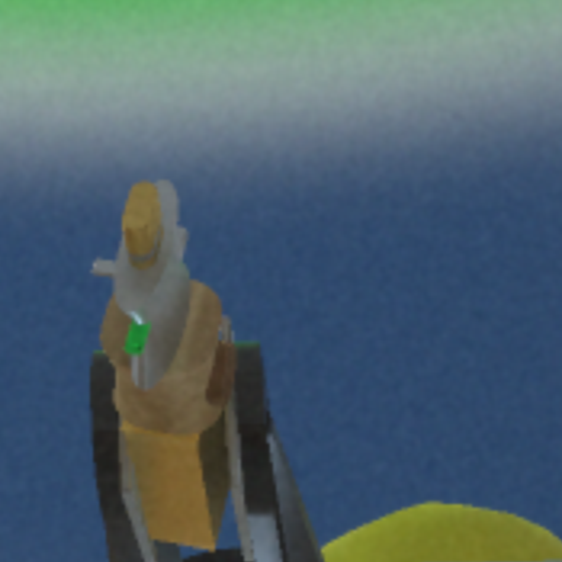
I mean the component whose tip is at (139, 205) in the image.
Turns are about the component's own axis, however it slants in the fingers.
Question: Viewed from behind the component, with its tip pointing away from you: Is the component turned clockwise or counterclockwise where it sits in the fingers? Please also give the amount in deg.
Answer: counterclockwise, 14°
